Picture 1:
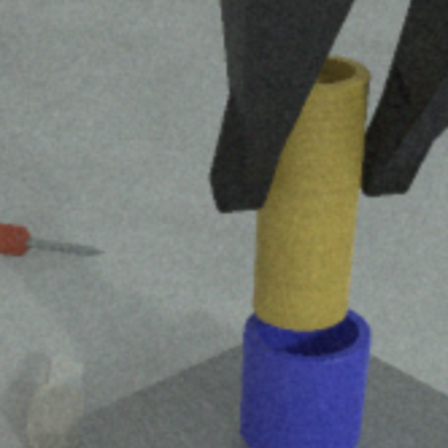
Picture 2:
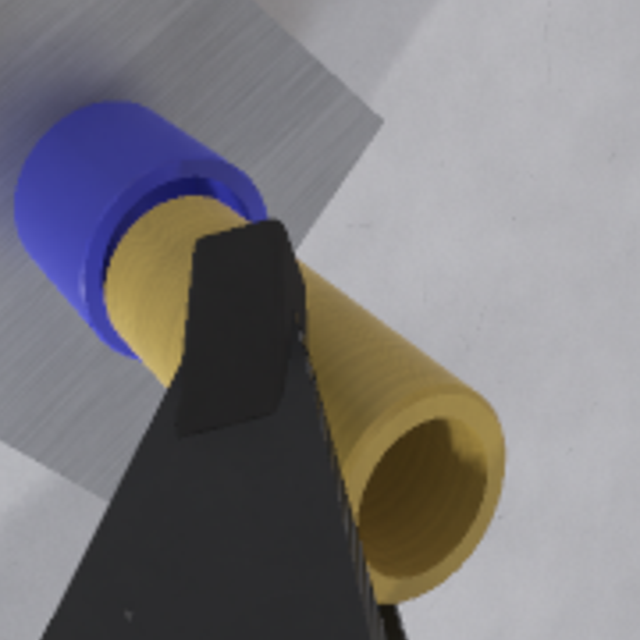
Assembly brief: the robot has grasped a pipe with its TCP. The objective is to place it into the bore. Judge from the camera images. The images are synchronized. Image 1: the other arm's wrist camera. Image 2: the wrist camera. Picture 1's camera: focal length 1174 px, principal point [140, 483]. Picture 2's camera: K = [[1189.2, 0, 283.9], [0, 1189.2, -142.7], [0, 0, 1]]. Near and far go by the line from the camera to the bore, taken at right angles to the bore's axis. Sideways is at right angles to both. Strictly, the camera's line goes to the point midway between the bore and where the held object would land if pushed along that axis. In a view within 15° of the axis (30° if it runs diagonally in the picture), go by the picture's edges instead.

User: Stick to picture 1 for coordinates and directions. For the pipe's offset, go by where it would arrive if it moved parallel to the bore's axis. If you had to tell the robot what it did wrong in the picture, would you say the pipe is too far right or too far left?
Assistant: I'd say it's too far left.
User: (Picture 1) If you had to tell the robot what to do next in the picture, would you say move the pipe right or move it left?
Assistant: I'd say move it right.
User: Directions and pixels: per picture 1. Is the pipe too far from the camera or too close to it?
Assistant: Too close to the camera, by 4 mm.
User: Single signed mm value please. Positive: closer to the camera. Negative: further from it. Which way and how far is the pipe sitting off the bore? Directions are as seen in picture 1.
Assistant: 4
